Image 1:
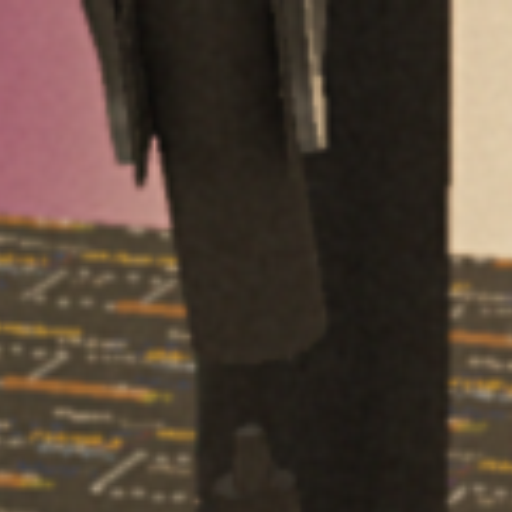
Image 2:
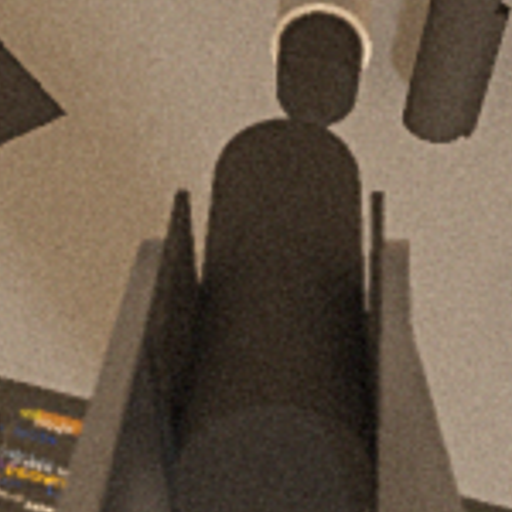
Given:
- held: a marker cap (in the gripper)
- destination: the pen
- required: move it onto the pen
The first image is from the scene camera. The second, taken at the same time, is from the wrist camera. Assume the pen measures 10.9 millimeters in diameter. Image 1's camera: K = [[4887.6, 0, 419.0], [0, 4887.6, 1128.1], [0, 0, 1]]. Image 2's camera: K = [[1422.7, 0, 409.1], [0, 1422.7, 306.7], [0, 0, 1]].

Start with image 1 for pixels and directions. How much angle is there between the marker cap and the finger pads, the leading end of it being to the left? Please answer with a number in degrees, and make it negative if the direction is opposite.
-3
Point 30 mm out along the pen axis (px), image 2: [300, 284]
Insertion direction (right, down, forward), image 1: [0.08, 0.86, 0.50]
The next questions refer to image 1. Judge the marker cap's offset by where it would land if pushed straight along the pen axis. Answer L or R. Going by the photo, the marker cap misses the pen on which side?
R
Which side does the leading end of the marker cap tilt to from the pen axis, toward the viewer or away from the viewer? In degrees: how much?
5 deg away
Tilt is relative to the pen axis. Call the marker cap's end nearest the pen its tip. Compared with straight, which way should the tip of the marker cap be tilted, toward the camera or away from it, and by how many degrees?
Toward the camera, 5°
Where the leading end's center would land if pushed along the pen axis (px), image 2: [293, 124]
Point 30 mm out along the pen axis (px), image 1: [223, 190]
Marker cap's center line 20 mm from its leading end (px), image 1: [233, 179]
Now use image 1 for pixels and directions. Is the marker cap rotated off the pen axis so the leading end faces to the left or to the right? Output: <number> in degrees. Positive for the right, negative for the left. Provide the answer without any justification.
3
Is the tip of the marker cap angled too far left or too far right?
Too far right
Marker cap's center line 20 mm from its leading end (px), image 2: [283, 283]
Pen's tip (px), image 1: [249, 430]
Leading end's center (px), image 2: [287, 182]
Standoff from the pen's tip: 0.0119 m
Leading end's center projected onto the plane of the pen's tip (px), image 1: [269, 428]
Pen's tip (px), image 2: [314, 123]
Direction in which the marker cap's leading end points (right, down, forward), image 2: [-0.05, -0.58, 0.82]
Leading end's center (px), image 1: [259, 335]
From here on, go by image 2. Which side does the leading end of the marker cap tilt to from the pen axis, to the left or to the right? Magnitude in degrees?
2 deg left
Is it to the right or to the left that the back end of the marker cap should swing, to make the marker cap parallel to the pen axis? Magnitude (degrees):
2 deg left
